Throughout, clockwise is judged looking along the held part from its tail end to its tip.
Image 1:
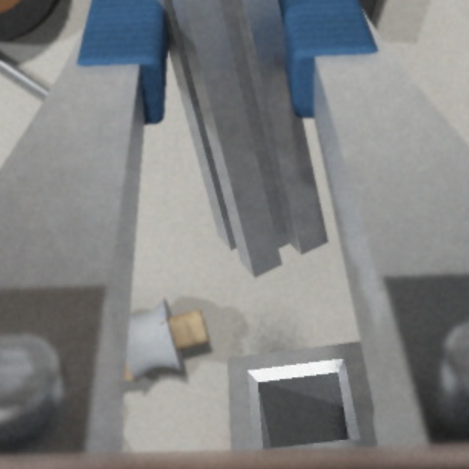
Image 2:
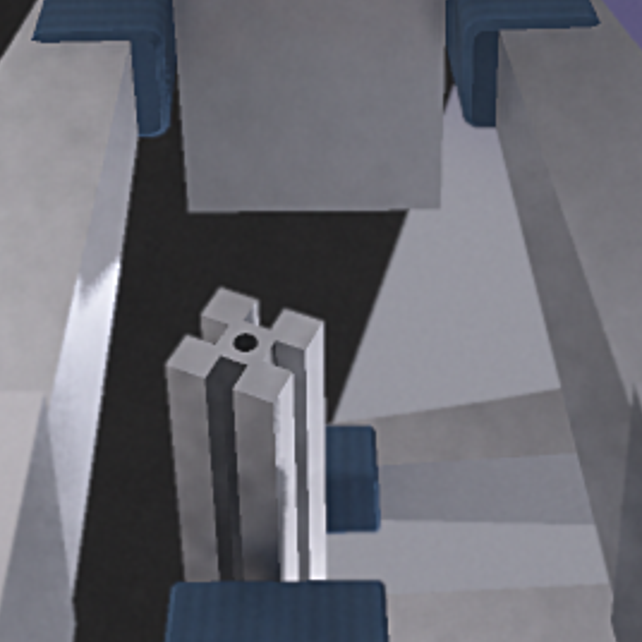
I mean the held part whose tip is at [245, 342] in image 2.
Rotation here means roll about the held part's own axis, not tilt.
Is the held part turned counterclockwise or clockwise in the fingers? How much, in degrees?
counterclockwise, 23.9 deg
